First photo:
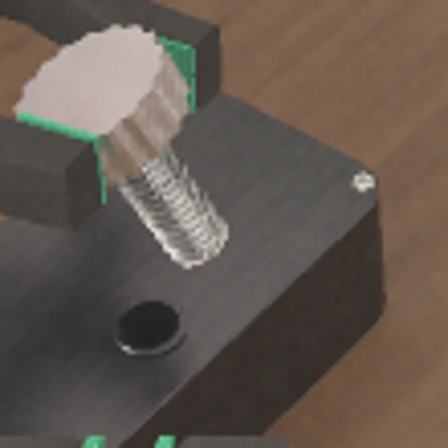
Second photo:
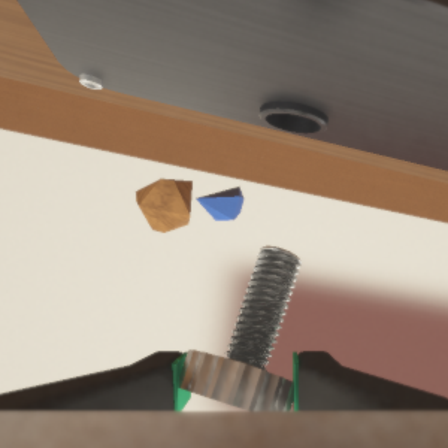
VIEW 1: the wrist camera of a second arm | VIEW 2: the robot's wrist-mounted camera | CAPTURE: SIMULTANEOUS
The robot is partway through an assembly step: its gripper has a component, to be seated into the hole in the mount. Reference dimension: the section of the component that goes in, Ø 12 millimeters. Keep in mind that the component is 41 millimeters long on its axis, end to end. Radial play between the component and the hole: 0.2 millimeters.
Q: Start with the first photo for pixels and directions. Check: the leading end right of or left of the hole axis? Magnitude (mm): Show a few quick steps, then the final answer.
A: Leading end at (200, 243), hole at (149, 324)
Gap along the axis ≈ 28.0 mm
Pushed straight in, it lands at (219, 341)
Its miss has a component of 64.7 px right
Scale that way ≈ 5.06 px/mm
Offset = 64.7 / 5.06 = 12.8 mm
So: Right, 12.8 mm
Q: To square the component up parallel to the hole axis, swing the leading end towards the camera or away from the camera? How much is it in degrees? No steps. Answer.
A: Away, 5 degrees
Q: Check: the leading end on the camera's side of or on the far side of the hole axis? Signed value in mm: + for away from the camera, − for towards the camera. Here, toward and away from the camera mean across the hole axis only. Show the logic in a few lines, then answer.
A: The first photo: leading end at (200, 243), hole at (149, 324)
The second photo: leading end at (281, 255), hole at (293, 123)
Let g be the gap along the axis, d the offset away from the first photo's camera, and s the offset to the right in the first photo
s ≈ 12.8 mm
In the first photo it looks 12.2 mm out along the axis: 0.67 g + 0.75 d - 0.02 s = 12.2
In the second photo it looks 31.0 mm out along the axis: 0.96 g - 0.18 d + 0.21 s = 31.0
Solving: g = 27.9 mm, d = -8.3 mm
So: -8.3
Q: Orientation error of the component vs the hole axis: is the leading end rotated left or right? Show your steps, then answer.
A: Leading end at (200, 243)
30 mm back along its center line: (118, 131)
If it were straight, that would be at (177, 120)
The difference has a component of 59.7 px left
At about 5.93 px/mm, that's 59.7 / 5.93 = 10.1 mm
Its rear end leans asin(10.1 / 30) = 20° that way, so its leading end points right
So: Right
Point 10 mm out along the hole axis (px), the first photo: (141, 291)
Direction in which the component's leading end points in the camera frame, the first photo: [0.43, 0.56, 0.71]
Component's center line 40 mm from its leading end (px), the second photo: (232, 402)
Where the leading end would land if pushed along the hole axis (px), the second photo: (298, 143)
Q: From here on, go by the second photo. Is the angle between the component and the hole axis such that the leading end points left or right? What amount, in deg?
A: Right, 9 degrees
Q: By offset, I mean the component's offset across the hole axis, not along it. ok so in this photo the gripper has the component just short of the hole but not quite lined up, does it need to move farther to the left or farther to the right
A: farther to the left
